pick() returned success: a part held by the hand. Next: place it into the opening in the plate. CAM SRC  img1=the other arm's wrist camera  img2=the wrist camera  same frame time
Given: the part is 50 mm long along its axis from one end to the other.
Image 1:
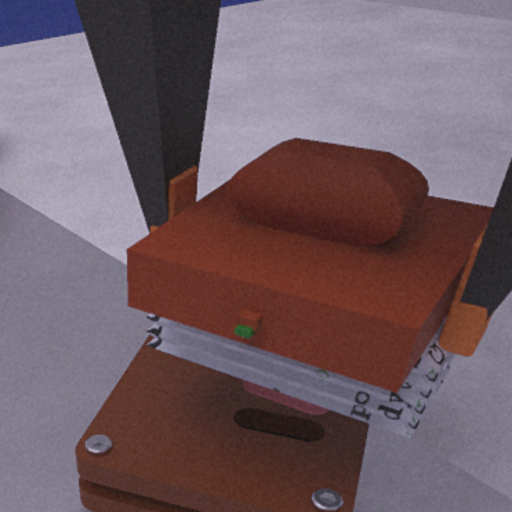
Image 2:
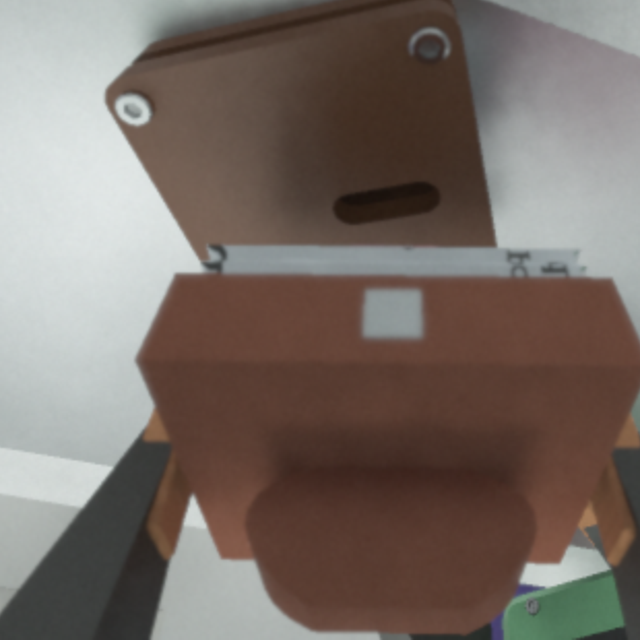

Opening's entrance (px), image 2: [386, 203]

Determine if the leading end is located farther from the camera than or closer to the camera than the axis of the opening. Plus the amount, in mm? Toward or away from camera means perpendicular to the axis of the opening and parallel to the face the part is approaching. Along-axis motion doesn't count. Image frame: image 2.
3.3 mm farther

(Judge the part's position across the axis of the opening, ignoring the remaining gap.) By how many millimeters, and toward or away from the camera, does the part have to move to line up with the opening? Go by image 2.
3.3 mm toward the camera.
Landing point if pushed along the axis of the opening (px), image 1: [278, 434]
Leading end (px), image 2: [393, 259]

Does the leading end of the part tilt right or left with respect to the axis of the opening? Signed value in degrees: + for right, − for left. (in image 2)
0

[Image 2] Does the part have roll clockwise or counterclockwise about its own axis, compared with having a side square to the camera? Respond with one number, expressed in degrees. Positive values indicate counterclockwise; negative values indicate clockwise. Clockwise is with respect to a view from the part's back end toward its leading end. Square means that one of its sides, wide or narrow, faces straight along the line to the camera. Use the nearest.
0
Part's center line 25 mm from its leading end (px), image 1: [305, 290]
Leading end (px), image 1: [286, 394]
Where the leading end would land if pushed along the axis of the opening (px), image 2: [393, 216]

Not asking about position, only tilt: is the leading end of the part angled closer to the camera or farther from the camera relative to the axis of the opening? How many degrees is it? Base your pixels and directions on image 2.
0 degrees
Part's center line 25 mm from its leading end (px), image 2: [392, 389]

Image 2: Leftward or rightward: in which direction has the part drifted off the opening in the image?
Rightward

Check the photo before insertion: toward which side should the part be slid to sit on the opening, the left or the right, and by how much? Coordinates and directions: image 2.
The left, 1.6 mm
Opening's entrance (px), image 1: [278, 424]
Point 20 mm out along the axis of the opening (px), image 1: [291, 353]

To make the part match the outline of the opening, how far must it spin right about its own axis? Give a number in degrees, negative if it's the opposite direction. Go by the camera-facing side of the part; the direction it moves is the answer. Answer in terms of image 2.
-13

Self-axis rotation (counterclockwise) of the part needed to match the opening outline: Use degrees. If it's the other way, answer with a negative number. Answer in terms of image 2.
13
